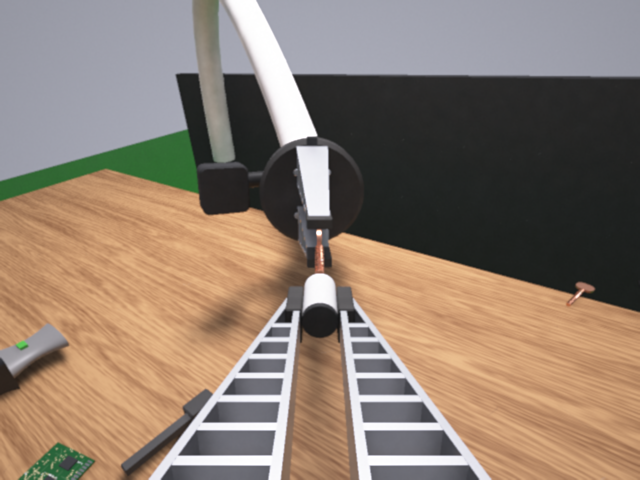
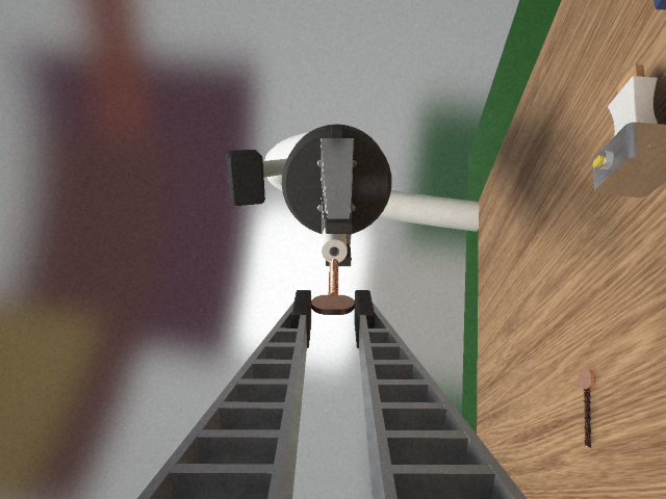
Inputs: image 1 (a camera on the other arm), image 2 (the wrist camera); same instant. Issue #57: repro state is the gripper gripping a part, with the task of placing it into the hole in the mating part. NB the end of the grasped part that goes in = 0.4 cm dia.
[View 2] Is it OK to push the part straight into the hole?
Yes. It's lined up and straight, so guide it straight in.
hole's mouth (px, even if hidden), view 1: (320, 288)
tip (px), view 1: (319, 274)
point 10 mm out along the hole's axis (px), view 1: (320, 277)
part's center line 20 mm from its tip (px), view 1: (319, 256)
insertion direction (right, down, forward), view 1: [0.00, 0.32, -0.95]
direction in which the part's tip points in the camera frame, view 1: [0.00, 0.33, -0.94]
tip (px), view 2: (334, 262)
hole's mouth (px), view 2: (334, 251)
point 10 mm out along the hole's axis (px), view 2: (334, 260)
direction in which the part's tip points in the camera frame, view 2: [0.01, -0.38, 0.93]
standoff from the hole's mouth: 1.27 cm
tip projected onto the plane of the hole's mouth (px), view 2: (334, 251)
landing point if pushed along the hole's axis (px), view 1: (319, 287)
